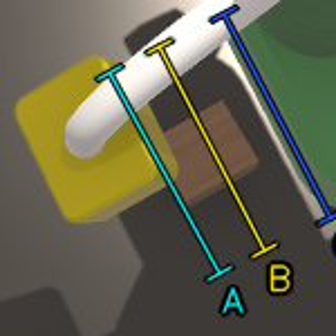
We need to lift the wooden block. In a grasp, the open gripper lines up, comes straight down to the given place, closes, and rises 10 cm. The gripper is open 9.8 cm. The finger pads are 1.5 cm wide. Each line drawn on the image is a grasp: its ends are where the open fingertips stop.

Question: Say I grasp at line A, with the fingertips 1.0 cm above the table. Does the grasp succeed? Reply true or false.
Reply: true
